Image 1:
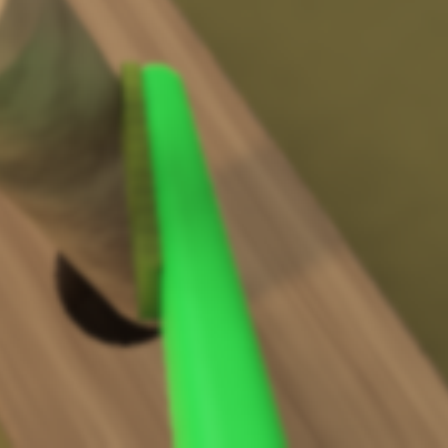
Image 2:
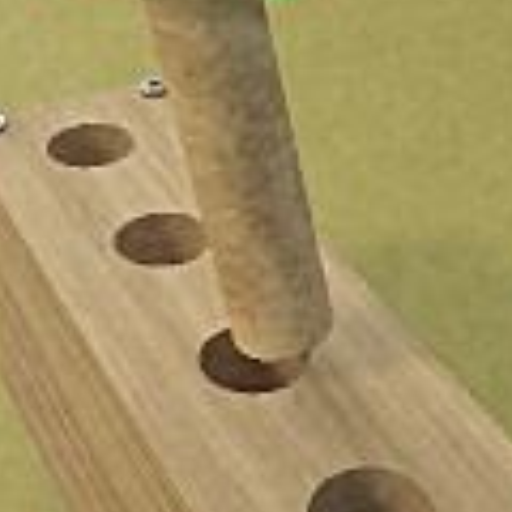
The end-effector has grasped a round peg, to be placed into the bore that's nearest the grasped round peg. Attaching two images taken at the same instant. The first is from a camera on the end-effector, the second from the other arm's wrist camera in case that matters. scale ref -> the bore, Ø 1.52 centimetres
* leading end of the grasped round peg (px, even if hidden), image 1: (163, 262)
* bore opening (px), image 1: (123, 273)
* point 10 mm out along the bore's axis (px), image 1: (120, 248)
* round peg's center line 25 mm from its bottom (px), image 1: (112, 198)
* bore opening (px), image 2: (253, 357)
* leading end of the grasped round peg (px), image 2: (286, 338)
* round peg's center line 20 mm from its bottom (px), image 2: (256, 215)
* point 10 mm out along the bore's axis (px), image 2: (252, 298)
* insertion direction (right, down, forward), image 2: [-0.01, 0.87, 0.50]
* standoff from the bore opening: 3.3 mm
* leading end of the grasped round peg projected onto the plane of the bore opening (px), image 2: (286, 358)
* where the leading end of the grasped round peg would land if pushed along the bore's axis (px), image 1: (163, 270)

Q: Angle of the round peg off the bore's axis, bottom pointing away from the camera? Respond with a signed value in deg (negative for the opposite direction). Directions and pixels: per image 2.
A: -1

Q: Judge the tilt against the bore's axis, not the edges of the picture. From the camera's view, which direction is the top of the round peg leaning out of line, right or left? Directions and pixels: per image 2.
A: Left

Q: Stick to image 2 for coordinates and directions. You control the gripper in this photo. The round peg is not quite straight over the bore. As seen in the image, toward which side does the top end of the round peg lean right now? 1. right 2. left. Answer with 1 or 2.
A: 2

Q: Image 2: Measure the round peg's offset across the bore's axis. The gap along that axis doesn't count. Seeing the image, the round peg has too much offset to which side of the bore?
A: The right

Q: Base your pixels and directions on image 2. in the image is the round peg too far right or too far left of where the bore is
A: too far right

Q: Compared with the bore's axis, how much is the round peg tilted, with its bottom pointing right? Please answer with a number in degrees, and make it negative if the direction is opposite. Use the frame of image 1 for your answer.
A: +11

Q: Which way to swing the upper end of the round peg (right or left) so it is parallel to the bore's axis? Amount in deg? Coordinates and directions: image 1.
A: 11 degrees right
